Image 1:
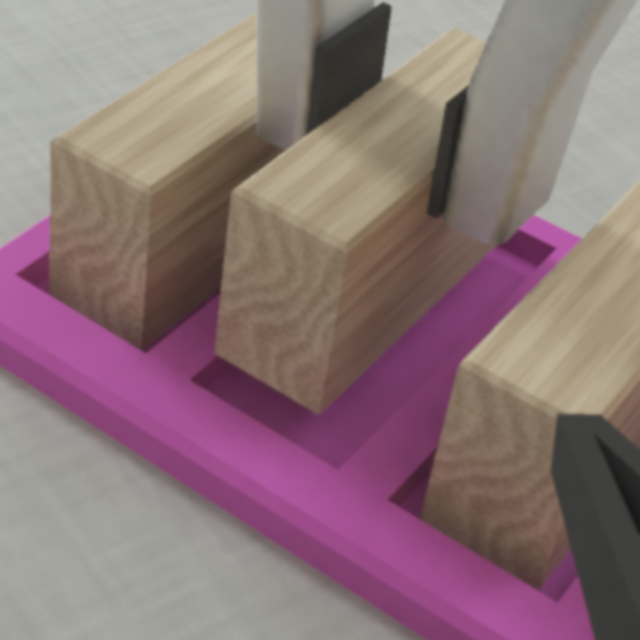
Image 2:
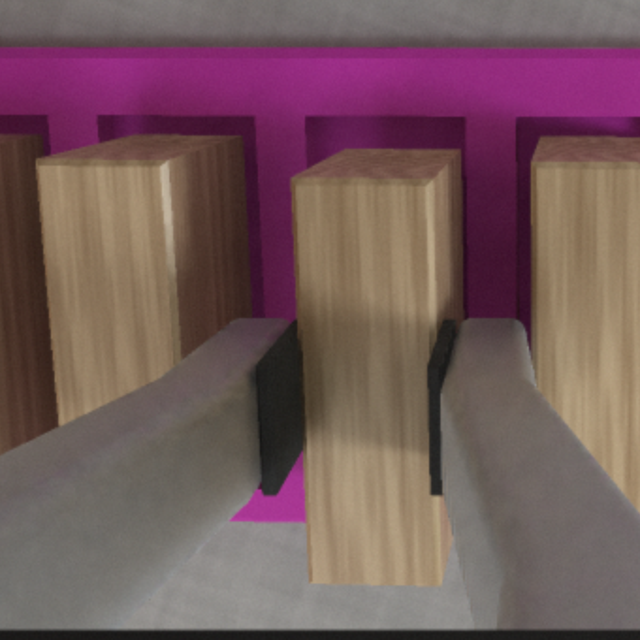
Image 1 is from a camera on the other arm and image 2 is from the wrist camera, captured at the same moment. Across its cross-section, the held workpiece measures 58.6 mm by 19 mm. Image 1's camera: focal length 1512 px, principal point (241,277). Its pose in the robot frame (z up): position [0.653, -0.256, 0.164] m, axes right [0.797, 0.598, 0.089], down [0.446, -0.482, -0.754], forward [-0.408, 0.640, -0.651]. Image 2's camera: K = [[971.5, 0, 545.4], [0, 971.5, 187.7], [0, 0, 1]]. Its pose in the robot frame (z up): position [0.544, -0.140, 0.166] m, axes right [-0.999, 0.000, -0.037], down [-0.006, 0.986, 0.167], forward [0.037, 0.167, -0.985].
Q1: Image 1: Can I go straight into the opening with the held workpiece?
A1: Yes. It's lined up and straight, so slide it straight in.
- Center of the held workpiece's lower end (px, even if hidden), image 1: (373,289)
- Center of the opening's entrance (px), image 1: (385,309)
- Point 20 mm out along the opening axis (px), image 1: (405,210)
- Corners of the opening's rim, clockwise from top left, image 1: (189,380), (423,181), (557,248), (337,470)
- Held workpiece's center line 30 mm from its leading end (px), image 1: (403,135)
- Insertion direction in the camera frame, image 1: [-0.09, 0.75, 0.65]
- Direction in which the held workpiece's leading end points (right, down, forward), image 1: [-0.09, 0.75, 0.65]
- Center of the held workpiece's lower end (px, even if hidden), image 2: (408,320)
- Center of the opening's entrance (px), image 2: (390,310)
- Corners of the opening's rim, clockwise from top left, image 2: (304,115), (465,116), (470,493), (320,490)
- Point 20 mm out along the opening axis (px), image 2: (364,349)
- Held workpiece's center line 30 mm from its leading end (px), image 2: (370,386)
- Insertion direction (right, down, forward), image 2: [0.04, -0.17, 0.99]
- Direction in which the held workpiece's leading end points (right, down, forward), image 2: [0.04, -0.17, 0.99]
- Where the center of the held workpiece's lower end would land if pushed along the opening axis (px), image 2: (409,318)
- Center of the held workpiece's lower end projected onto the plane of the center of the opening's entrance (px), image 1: (372,295)

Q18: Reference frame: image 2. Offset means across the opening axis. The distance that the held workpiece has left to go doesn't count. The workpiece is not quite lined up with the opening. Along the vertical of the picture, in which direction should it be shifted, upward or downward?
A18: Upward
